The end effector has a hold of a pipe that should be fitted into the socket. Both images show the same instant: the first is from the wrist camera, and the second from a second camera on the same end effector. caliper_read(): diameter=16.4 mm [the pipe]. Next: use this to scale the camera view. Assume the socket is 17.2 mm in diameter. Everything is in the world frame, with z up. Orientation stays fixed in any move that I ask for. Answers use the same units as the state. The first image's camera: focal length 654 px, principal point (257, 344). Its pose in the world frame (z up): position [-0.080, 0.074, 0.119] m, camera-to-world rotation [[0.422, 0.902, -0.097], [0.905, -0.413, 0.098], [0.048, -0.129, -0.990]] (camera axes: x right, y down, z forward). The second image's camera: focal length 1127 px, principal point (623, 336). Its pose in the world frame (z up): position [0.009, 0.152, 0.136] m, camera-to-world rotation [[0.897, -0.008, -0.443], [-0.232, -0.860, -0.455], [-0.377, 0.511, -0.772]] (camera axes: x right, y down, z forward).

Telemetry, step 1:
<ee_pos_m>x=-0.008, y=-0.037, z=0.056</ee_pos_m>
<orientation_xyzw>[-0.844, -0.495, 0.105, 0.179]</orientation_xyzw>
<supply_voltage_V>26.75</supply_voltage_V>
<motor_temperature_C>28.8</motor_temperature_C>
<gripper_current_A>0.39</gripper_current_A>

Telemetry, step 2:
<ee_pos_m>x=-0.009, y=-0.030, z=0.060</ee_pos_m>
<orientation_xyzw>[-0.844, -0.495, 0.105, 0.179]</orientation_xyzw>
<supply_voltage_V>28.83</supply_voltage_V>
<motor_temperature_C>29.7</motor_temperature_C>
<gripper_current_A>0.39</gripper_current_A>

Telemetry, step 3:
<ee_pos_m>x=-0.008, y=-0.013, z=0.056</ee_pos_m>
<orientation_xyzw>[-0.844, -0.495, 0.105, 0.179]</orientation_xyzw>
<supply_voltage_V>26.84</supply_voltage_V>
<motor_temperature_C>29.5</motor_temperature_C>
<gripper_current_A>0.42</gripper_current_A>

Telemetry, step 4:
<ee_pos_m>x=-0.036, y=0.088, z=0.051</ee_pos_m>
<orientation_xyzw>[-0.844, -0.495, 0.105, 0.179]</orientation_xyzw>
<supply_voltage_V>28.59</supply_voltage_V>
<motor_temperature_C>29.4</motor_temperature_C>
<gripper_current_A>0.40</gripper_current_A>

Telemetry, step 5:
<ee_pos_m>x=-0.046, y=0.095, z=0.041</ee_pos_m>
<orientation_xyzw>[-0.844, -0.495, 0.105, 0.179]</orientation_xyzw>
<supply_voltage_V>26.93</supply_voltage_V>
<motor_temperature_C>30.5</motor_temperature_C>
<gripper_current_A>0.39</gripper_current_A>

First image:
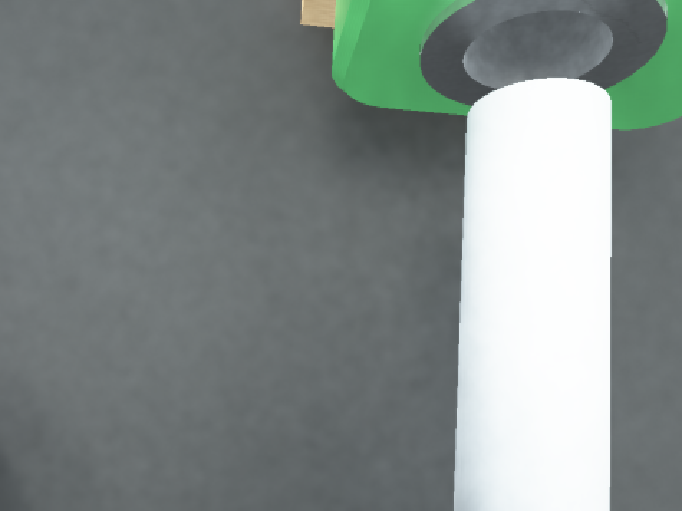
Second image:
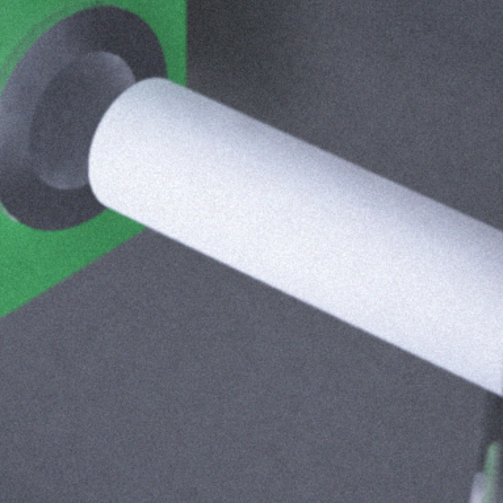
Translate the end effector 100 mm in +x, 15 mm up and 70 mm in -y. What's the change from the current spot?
x=0.100, y=-0.070, z=0.015
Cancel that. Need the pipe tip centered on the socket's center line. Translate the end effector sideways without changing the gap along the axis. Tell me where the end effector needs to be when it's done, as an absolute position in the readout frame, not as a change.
x=-0.046, y=0.095, z=0.041
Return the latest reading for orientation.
[-0.844, -0.495, 0.105, 0.179]
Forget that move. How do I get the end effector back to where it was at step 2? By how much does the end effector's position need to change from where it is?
x=0.037, y=-0.125, z=0.019
